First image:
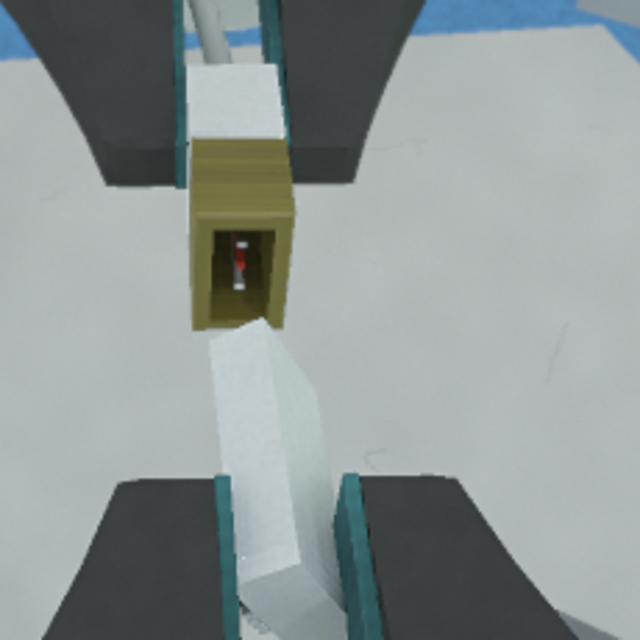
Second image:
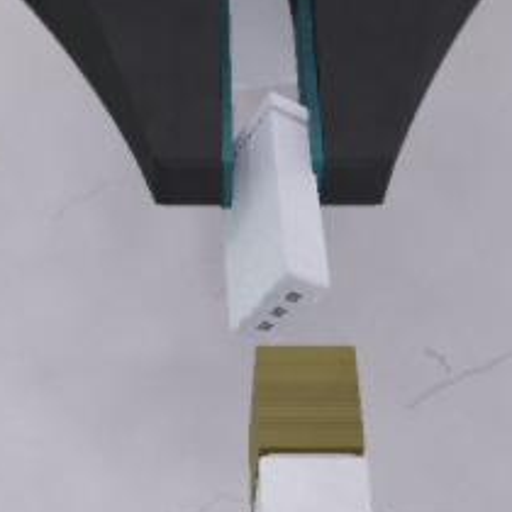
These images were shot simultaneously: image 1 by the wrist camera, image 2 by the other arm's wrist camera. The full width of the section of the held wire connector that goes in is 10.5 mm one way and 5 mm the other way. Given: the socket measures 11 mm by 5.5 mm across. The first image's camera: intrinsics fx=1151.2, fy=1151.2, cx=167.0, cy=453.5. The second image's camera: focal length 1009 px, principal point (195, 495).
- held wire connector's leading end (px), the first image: (263, 363)
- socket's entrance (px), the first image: (241, 276)
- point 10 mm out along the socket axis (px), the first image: (248, 356)
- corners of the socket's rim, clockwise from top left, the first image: (213, 229), (276, 228), (267, 320), (209, 320)
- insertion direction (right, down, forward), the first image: [-0.02, -0.77, 0.63]
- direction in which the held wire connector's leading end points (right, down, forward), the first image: [-0.05, -0.77, 0.63]
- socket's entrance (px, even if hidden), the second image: (298, 390)
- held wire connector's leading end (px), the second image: (279, 312)
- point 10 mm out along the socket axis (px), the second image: (292, 307)
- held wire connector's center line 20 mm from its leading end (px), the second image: (264, 170)
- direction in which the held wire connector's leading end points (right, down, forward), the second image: [0.04, 0.87, -0.50]
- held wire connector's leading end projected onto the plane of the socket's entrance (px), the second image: (283, 394)
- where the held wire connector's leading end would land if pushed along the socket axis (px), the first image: (255, 283)
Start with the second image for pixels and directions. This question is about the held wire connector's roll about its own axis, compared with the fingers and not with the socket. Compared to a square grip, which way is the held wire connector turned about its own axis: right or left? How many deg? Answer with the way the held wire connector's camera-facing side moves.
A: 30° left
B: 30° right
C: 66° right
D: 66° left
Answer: B
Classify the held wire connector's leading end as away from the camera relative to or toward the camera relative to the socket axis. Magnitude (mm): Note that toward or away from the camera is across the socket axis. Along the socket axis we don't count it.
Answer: away, 1 mm
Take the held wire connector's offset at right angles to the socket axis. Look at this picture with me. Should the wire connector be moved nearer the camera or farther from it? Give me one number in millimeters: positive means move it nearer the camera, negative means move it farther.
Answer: +1 mm
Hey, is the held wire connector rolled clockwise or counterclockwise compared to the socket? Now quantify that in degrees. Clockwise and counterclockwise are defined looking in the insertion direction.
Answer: counterclockwise, 30°
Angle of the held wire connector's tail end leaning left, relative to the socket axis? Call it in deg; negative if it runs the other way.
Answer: +2
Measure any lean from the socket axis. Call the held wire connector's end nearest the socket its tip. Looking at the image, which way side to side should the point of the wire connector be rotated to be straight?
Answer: Left
